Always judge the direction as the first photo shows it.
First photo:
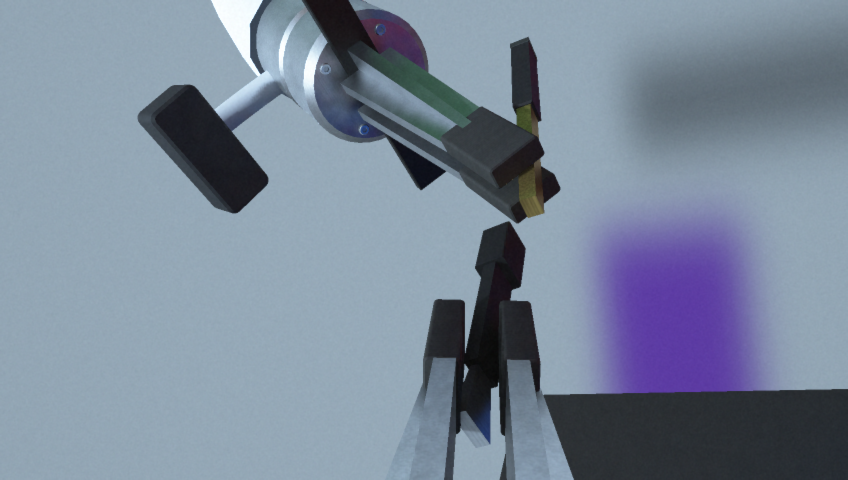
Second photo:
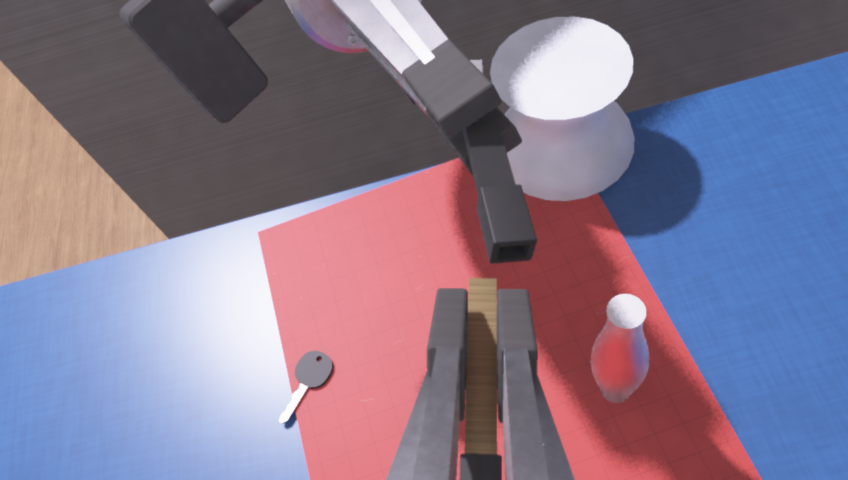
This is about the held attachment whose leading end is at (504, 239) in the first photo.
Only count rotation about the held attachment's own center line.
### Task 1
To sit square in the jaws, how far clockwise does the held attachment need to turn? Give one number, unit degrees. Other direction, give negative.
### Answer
29
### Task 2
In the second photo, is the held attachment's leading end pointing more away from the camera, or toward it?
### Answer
Toward
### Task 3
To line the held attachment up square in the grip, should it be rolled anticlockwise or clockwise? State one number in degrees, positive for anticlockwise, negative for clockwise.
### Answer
-29
